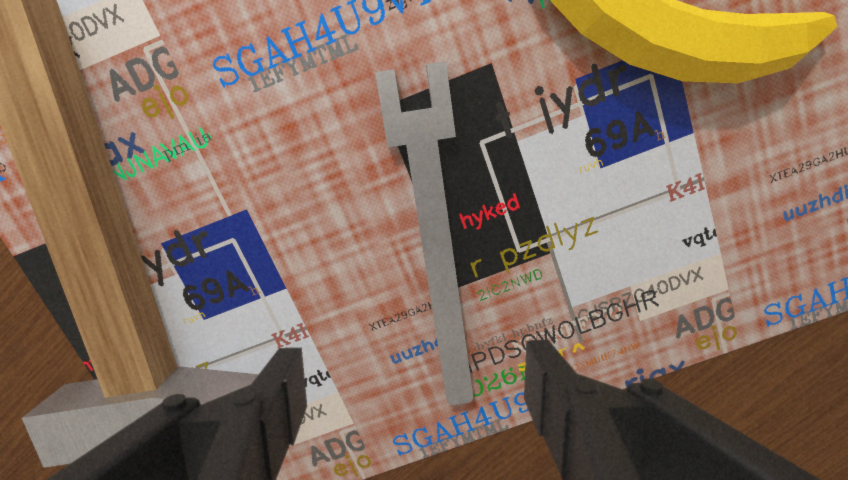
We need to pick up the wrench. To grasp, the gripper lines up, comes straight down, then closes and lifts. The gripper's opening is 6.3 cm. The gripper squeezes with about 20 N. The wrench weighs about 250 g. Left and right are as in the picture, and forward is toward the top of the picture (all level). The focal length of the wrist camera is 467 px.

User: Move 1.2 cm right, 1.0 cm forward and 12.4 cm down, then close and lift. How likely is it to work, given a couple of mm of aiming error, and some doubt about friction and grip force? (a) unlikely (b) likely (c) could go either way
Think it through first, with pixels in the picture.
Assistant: Open fingertips: [376, 234] and [493, 231]
Their height above the table: 0.5 cm
Way in: clear.
The fingers overlap it by 0.4 cm from their tips.
Width at the pads: 1.7 cm
Once gripped, the pads press on it head-on.
Weight: about 250 g
Center of mass: [435, 234], 0.1 cm horizontally from the middle of where it's gripped
The pads can hold that.
Answer: b
